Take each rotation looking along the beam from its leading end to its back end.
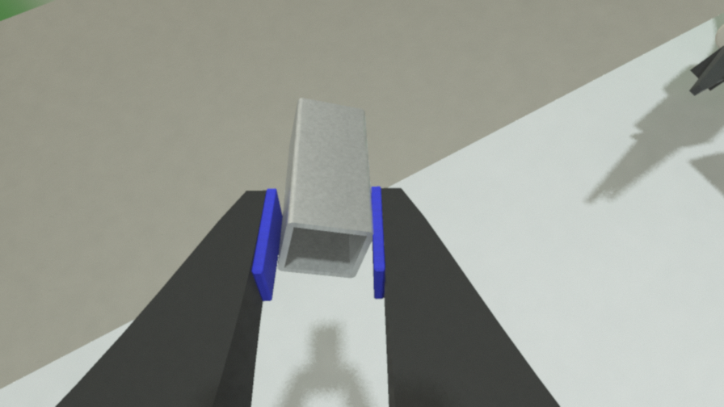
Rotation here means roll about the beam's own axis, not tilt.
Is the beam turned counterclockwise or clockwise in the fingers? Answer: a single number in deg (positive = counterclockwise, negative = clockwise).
15.6
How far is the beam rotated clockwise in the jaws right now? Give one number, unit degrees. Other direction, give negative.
-15.6
